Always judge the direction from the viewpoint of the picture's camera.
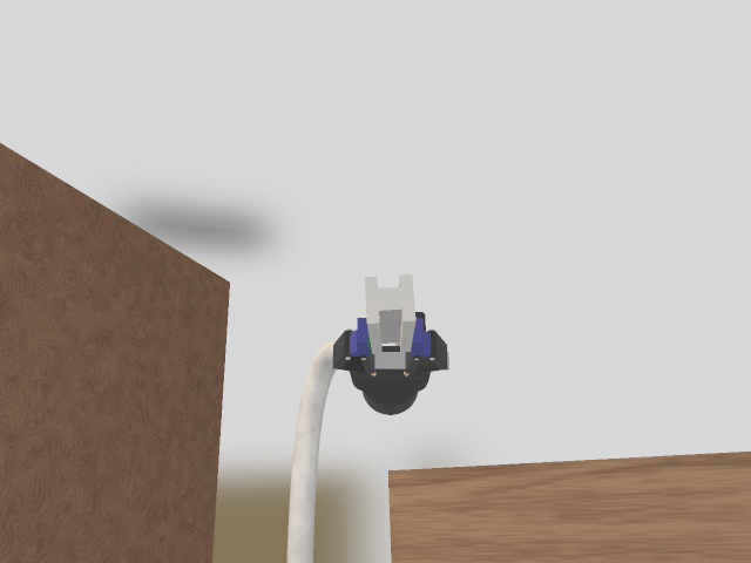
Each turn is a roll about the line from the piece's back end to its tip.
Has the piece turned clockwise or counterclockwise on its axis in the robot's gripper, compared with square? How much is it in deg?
Counterclockwise, 4 degrees
